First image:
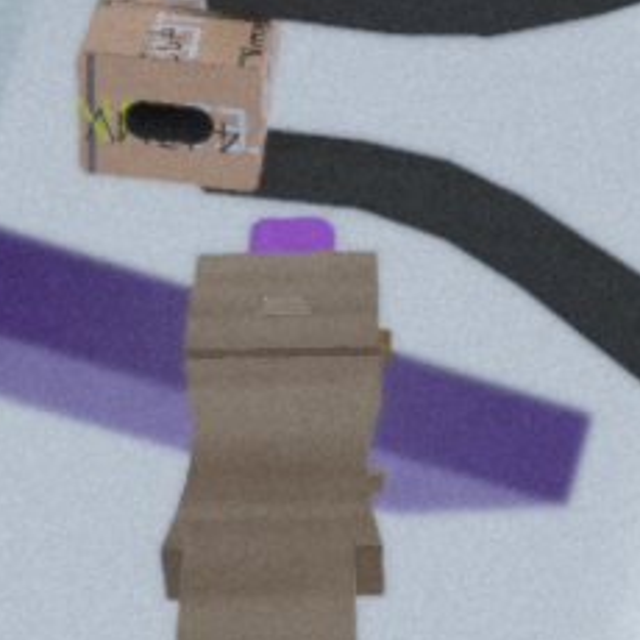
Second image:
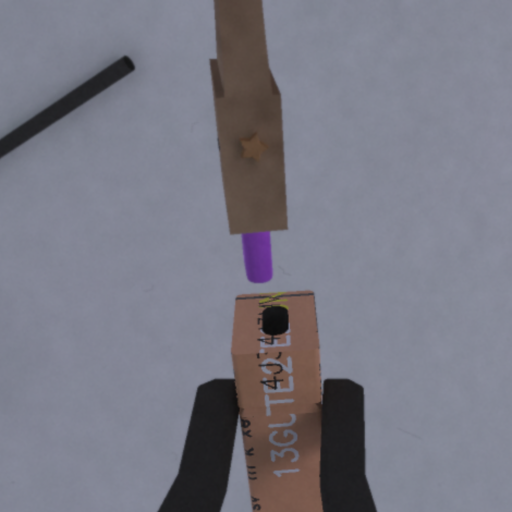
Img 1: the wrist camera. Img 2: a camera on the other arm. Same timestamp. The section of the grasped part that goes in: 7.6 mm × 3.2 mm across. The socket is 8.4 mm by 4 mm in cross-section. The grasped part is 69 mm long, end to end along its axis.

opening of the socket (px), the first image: (168, 123)
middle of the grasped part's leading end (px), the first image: (292, 231)
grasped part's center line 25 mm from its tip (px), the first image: (283, 397)
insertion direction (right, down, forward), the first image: [0.00, -0.66, 0.75]
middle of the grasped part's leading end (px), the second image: (258, 268)
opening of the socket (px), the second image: (275, 320)
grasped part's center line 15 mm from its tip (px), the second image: (248, 149)
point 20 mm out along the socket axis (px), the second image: (264, 193)
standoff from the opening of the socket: 15.3 mm
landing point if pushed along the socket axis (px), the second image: (268, 369)
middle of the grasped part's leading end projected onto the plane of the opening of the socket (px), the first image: (303, 146)

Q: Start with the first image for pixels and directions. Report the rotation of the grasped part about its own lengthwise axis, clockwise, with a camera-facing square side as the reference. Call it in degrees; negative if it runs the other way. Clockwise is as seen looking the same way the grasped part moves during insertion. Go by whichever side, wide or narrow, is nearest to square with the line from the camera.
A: -6

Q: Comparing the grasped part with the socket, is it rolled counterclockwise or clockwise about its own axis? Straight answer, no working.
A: counterclockwise

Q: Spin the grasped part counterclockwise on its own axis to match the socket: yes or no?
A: no

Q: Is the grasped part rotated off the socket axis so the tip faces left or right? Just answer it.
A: left

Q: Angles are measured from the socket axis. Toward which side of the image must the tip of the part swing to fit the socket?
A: Right

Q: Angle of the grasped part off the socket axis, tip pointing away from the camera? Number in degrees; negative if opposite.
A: 1

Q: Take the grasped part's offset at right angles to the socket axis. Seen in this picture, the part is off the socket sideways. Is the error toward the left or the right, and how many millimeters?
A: Toward the right, 12.5 mm
